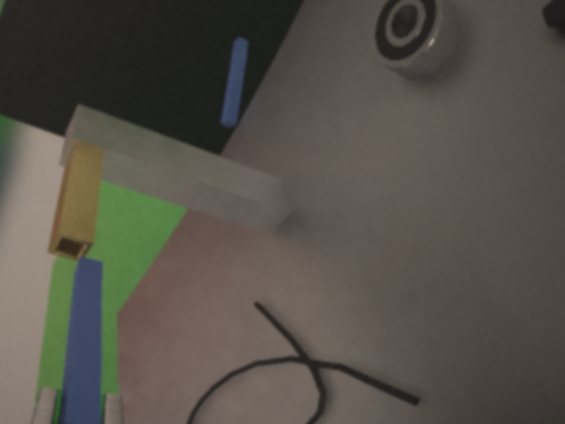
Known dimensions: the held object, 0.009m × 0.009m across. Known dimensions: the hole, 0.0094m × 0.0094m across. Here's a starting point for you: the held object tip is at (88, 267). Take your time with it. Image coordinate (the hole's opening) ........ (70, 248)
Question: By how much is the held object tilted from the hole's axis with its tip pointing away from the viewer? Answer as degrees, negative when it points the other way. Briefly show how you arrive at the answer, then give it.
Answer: If it were straight, the held object would be seen about 55° from end-on
It's seen about 34° from end-on
Its tail end leans 55 - 34 = 21° toward the viewer, so its tip points away from the viewer
Answer: 21
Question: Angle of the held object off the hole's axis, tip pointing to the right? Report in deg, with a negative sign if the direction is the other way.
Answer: -1
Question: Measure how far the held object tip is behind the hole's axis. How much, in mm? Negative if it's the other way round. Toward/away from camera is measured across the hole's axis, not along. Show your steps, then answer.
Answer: Tip at (88, 267), hole at (70, 248)
Gap along the axis ≈ 3.8 mm
Pushed straight in, it lands at (89, 260)
Its miss has a component of 9.2 px away from the viewer
Scale that way ≈ 1.48 px/mm
Offset = 9.2 / 1.48 = 6.2 mm
Answer: 6.2
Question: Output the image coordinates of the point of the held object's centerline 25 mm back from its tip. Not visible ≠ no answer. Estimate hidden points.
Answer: (85, 307)
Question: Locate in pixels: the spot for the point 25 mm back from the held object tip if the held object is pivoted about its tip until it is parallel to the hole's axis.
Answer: (81, 323)
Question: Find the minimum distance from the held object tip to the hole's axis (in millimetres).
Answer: 10.1 mm
